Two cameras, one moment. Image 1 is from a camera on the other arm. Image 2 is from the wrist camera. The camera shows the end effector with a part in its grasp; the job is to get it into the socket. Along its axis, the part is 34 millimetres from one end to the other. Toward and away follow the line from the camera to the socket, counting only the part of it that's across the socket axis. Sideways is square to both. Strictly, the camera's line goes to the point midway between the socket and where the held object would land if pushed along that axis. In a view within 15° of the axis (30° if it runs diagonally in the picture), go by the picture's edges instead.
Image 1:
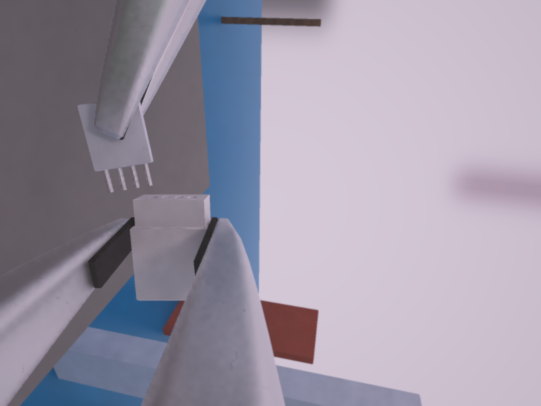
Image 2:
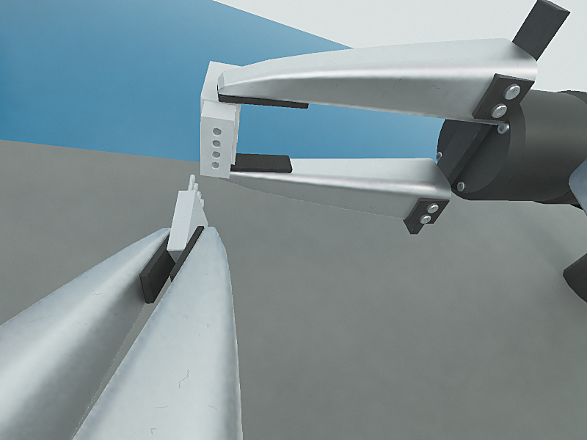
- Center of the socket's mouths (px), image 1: (172,197)
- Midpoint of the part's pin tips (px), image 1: (130,188)
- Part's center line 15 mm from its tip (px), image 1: (121,152)
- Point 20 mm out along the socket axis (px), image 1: (169,145)
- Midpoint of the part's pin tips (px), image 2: (197,189)
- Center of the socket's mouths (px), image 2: (216,149)
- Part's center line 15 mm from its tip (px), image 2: (192,219)
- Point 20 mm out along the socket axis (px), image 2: (209,185)
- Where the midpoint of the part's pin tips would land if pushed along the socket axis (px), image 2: (198,185)
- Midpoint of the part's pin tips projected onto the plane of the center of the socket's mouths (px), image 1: (131,194)

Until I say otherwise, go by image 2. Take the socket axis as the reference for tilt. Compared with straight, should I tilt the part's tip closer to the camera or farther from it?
Farther from the camera.

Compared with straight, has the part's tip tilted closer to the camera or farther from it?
Closer to the camera.

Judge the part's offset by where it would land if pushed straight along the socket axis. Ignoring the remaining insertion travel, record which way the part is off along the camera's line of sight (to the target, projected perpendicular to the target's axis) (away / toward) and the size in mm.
Away, 19.6 mm

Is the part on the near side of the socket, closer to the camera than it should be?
No

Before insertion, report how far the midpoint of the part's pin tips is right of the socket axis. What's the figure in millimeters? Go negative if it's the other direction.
-4.0

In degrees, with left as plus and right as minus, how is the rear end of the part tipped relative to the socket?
-2°

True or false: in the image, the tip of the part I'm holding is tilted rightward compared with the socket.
False

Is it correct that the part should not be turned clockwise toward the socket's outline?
No

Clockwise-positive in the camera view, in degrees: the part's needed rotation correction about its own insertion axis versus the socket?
12°
